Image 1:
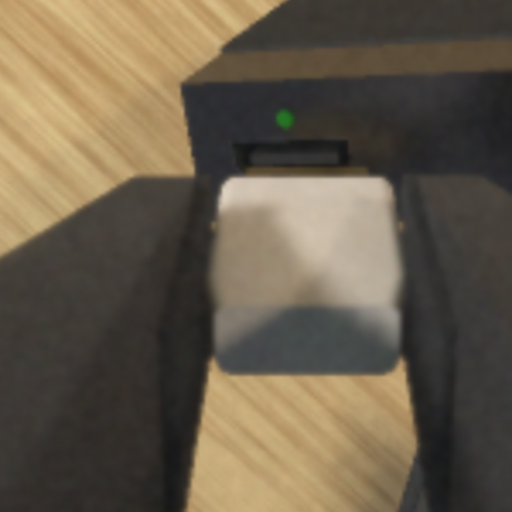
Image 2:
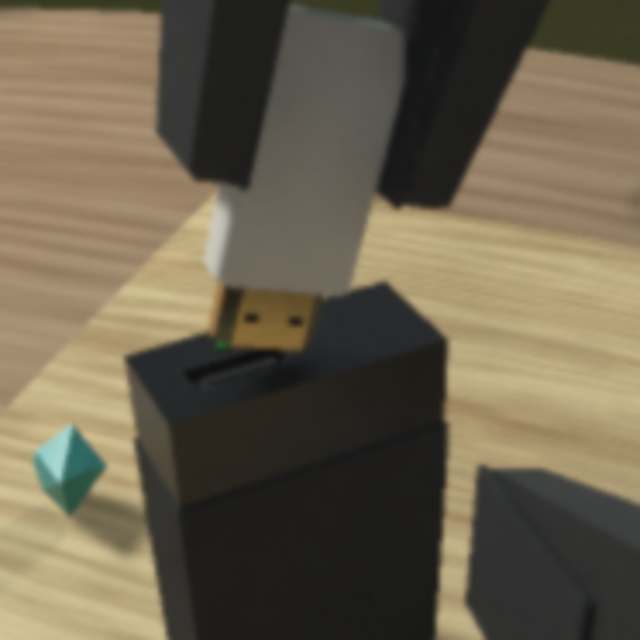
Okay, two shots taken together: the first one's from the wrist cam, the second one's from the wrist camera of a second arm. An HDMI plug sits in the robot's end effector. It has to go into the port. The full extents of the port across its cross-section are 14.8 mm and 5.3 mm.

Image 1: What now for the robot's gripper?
Tilt the HDMI plug's tail end 17.8° left and 4.4° down in the image, pivoting on its tip. Turn it 7.1° counterclockwise, as seen from its tail end. Move the HDMI plug 3.2 mm left and 1.1 mm up in the image. Then slide it straight in.
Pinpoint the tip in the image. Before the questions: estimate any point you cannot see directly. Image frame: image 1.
(307, 184)
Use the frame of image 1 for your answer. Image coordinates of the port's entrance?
(291, 161)
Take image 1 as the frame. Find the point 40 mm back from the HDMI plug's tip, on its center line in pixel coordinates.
(307, 321)
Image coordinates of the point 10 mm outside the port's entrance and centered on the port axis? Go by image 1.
(263, 191)
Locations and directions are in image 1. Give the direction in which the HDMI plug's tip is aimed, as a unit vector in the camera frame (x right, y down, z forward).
[0.00, -0.34, 0.94]
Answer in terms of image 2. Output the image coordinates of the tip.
(261, 341)
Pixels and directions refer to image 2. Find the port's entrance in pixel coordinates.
(238, 365)
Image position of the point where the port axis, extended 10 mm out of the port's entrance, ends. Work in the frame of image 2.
(232, 302)
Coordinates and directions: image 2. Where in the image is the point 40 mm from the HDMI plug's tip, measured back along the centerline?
(330, 48)
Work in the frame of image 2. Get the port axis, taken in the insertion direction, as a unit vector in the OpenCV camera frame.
[0.11, 0.74, 0.67]
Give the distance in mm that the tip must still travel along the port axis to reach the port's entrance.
3.9 mm
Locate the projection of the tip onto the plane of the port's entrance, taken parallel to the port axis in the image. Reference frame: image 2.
(263, 365)
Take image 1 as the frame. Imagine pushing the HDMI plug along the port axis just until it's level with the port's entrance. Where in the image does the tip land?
(317, 173)
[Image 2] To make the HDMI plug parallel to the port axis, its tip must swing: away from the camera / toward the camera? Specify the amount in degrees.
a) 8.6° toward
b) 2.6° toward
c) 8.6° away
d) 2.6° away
c
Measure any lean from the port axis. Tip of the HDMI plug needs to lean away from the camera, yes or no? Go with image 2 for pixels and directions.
Yes
